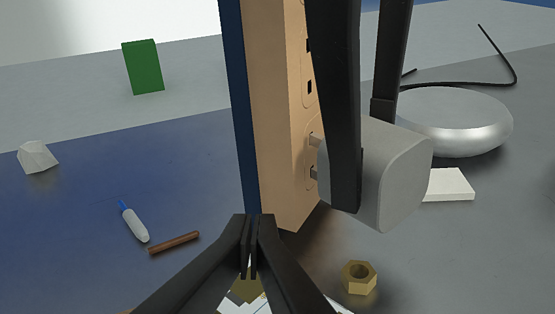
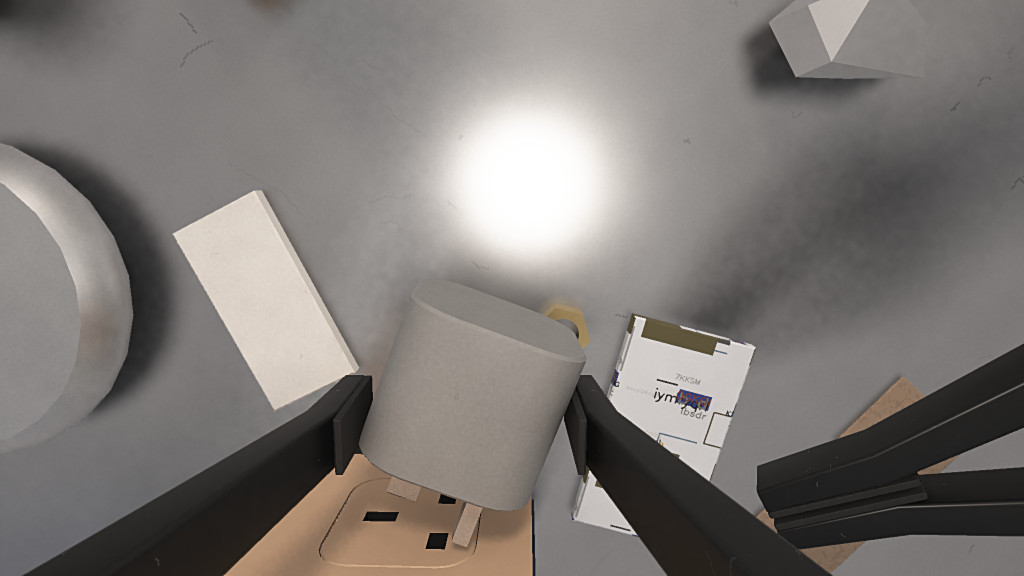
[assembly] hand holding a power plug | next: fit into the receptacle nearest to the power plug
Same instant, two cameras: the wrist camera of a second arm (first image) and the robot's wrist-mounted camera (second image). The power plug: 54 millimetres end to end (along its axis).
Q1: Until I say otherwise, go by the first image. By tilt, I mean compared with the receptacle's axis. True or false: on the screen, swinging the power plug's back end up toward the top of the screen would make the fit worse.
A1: False
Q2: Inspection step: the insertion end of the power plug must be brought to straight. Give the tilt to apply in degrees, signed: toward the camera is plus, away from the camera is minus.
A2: 17°
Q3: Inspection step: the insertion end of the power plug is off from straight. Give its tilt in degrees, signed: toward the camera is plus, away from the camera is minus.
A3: -17°
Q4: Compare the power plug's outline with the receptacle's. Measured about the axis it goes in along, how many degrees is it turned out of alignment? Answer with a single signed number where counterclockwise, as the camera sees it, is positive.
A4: +2 degrees
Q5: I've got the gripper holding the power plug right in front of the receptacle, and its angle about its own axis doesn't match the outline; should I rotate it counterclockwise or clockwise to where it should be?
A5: Rotate it 2° clockwise.
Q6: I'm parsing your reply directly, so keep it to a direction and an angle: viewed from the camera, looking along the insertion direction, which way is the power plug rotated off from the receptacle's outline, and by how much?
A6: counterclockwise 2°
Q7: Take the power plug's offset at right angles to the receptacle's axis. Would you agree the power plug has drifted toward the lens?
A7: Yes
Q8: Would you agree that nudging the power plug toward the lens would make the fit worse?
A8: Yes
